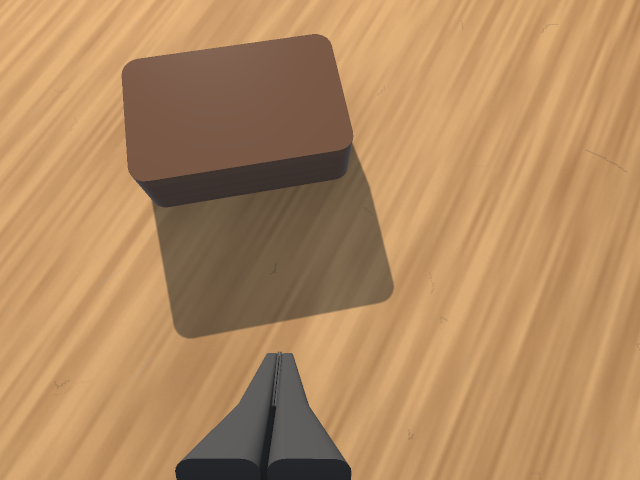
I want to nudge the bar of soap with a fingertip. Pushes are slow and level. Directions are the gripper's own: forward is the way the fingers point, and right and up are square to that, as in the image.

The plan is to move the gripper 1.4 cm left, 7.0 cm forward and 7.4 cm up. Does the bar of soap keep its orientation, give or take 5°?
No.
